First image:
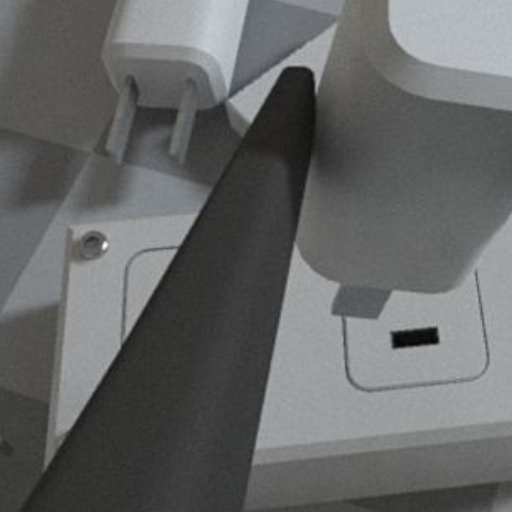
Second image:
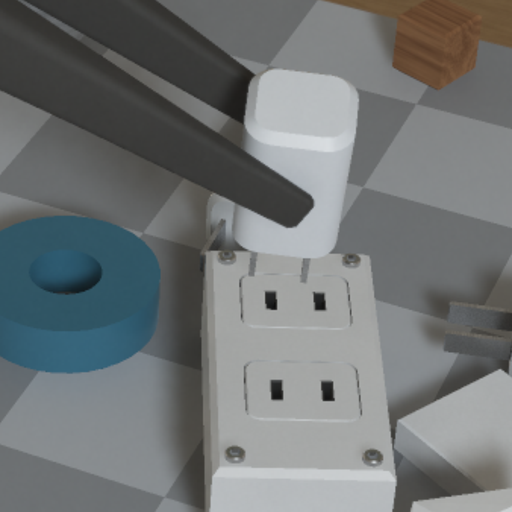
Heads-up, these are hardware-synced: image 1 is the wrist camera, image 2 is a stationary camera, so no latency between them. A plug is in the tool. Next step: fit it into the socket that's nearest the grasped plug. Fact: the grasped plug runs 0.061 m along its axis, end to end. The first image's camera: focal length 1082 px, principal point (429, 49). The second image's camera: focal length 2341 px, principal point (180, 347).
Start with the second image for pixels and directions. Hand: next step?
Swing the plug's back end 2 degrees left and 15 degrees to the far side, pivoting on its tip. Roll it 6 degrees counterclockwise, as seen from its back end. Move the plug 8 mm right and 7 mm to the near side. Then slide it straight in.
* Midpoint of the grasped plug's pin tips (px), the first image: (355, 270)
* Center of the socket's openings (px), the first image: (410, 301)
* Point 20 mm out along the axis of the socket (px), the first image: (409, 248)
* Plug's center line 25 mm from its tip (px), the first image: (397, 178)
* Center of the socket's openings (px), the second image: (302, 390)
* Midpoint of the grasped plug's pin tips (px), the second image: (278, 270)
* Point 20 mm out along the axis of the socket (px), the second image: (308, 327)
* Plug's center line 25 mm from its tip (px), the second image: (287, 205)
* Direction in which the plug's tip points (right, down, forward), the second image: [-0.06, 0.58, 0.81]
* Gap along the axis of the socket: 31 mm
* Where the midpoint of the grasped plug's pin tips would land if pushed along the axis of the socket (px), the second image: (270, 368)
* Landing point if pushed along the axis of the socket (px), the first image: (366, 351)
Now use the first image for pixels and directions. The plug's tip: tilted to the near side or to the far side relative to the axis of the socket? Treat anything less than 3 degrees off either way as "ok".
ok
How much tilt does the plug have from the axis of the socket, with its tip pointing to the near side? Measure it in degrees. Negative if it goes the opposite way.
+1
